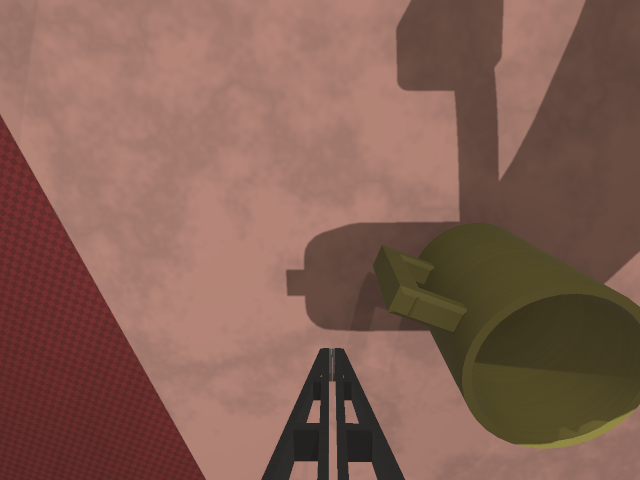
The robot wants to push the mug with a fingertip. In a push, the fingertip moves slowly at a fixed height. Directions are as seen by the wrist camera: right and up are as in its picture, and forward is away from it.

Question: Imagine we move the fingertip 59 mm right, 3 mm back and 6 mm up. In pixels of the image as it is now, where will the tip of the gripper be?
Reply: [474, 340]

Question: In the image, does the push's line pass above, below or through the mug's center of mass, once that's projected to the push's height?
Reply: Through it

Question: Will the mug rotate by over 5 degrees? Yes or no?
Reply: No
